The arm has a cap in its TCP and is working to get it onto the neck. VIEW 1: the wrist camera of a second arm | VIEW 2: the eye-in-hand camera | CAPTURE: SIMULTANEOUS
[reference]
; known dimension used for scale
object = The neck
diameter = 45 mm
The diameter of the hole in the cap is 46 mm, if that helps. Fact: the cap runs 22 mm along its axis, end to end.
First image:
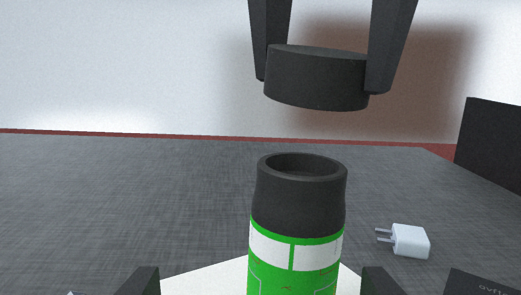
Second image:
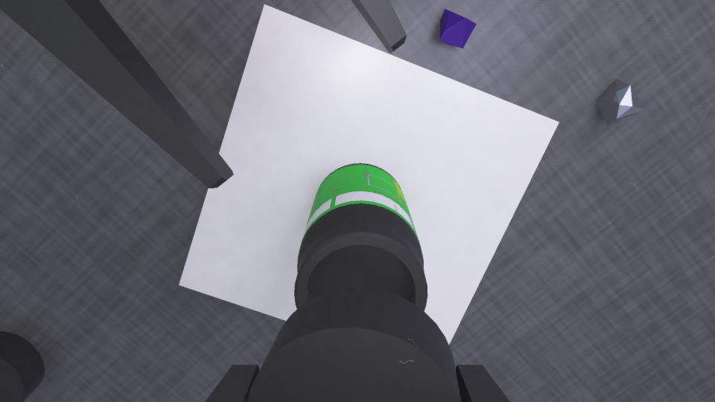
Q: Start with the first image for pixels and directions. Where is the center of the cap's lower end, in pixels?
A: (314, 97)
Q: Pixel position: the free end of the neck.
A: (302, 163)
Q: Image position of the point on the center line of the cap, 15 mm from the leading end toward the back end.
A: (319, 66)
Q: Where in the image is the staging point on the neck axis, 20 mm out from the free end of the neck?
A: (305, 124)
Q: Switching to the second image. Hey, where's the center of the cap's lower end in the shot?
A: (361, 373)
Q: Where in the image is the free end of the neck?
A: (360, 296)
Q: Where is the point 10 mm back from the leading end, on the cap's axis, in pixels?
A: (358, 395)
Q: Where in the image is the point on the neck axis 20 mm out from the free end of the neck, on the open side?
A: (361, 327)
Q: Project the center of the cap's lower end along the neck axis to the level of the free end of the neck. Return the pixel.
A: (360, 313)
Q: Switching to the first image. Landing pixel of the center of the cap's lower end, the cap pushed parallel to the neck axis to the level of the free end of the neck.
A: (308, 161)
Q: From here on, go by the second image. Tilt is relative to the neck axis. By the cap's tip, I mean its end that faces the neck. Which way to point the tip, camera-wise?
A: Toward the camera.
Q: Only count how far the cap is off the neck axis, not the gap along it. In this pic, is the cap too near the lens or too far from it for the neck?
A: Too far
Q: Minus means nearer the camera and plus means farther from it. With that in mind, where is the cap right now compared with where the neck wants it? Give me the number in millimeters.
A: +6 mm
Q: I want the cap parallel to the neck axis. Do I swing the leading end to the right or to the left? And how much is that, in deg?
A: 5 deg left
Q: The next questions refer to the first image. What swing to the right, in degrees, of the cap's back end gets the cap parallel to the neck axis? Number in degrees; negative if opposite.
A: -3
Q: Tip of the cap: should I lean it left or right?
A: Right.
